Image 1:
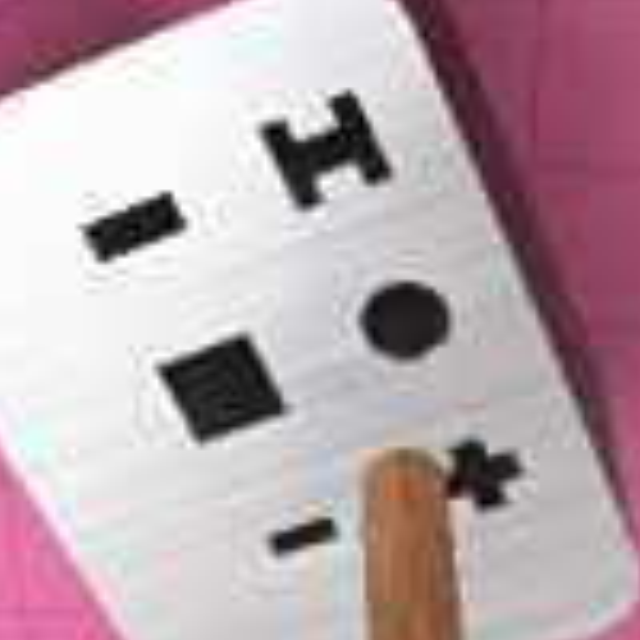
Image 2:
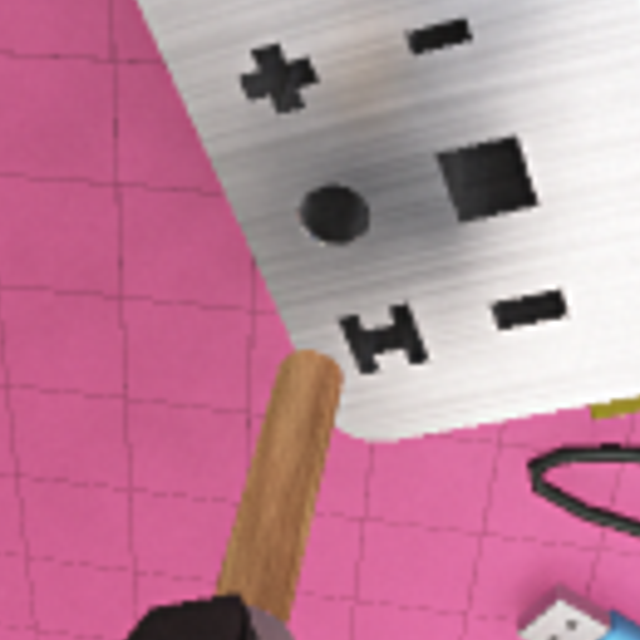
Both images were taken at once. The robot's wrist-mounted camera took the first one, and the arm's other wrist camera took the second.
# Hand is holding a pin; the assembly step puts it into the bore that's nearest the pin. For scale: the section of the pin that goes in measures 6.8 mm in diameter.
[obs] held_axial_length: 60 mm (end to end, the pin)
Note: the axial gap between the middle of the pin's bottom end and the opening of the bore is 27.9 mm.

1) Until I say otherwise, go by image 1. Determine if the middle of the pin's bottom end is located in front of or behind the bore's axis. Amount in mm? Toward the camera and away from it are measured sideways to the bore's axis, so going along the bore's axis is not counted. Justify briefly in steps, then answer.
Image 1: tip at (403, 476), bore at (406, 322)
Image 2: tip at (311, 371), bore at (334, 215)
Let g be the gap along the axis, d the offset away from image 1's camera, and s the offset to the right in image 1
s ≈ -0.7 mm
In image 1 it looks 12.2 mm out along the axis: 0.49 g + 0.87 d = 12.2
In image 2 it looks 16.1 mm out along the axis: 0.53 g - 0.84 d + 0.13 s = 16.1
Solving: g = 27.9 mm, d = -1.7 mm
So: 1.7 mm in front
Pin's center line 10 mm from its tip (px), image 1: (409, 554)
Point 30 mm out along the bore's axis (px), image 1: (412, 509)
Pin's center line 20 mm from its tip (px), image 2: (279, 498)
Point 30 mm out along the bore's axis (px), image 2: (302, 370)
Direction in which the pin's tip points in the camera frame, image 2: [0.20, -0.67, 0.72]
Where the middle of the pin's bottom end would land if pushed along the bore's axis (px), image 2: (340, 228)
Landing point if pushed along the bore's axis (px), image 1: (398, 305)
